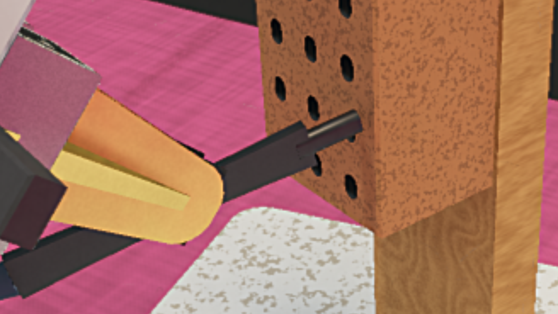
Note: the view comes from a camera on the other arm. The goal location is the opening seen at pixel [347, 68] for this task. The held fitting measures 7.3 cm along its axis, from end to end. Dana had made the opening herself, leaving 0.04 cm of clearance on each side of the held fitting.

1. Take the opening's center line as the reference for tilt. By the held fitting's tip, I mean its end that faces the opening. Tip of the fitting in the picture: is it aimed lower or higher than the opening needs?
higher
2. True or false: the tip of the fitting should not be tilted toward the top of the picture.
True
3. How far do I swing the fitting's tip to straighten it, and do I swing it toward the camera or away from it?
20.1°, away from the camera
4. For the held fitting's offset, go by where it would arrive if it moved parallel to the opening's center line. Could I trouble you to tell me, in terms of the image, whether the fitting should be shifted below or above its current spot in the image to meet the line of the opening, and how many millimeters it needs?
Above, 10.3 mm
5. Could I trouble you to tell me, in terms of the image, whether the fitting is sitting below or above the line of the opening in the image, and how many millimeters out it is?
Below, 10.3 mm
